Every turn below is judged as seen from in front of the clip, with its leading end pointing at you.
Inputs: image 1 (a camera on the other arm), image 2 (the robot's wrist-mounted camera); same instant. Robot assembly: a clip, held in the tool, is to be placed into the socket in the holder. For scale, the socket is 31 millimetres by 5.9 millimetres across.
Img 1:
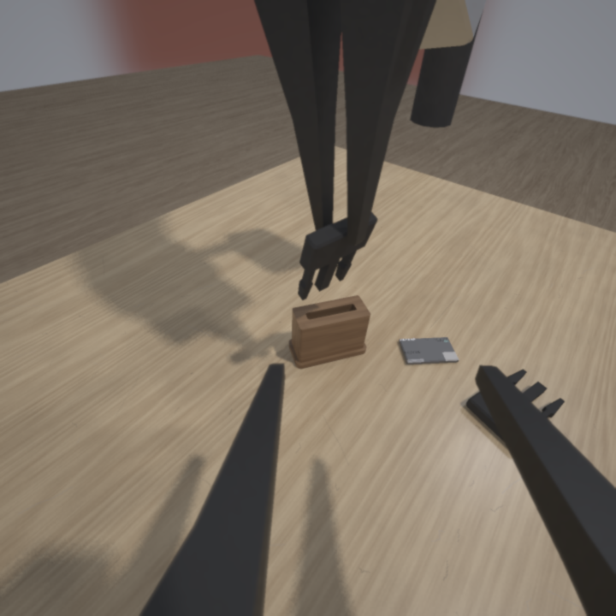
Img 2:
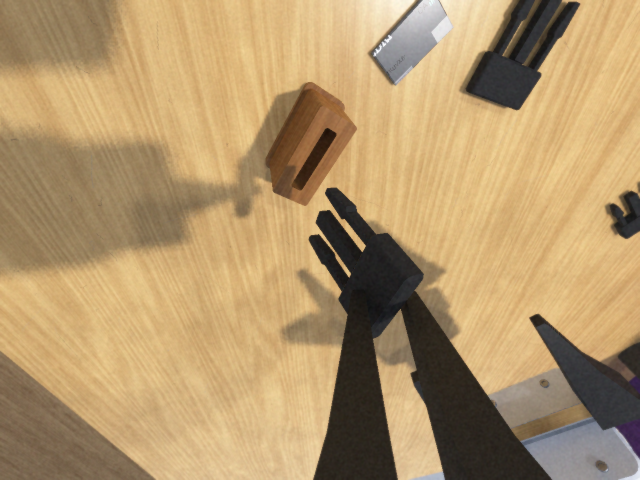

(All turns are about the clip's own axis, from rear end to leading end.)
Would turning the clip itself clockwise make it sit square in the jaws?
yes
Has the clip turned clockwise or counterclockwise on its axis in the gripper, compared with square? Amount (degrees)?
19° counterclockwise
